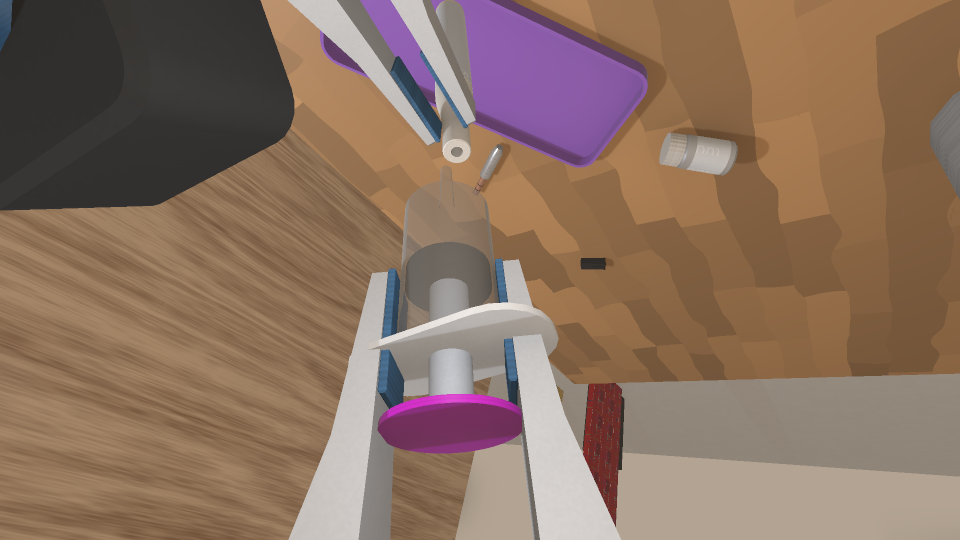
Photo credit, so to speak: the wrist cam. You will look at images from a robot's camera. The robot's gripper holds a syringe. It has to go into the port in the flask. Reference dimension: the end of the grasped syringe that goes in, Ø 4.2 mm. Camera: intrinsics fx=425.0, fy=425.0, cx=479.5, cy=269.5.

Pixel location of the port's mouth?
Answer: (457, 151)
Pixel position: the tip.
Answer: (446, 169)
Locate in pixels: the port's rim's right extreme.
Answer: (463, 151)
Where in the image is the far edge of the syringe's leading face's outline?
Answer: (446, 174)
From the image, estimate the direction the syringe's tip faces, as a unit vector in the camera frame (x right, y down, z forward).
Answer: [-0.07, -0.77, 0.63]
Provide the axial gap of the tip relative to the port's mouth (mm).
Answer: 28.6 mm
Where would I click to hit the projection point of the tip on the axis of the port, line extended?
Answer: (459, 203)
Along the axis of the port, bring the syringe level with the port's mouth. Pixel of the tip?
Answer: (444, 118)
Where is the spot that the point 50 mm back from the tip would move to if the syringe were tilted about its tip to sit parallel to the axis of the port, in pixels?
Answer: (449, 305)
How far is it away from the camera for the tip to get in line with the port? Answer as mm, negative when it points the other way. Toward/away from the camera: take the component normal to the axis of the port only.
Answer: 13.9
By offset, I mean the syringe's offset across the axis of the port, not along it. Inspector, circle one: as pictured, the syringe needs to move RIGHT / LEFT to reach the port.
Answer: Right
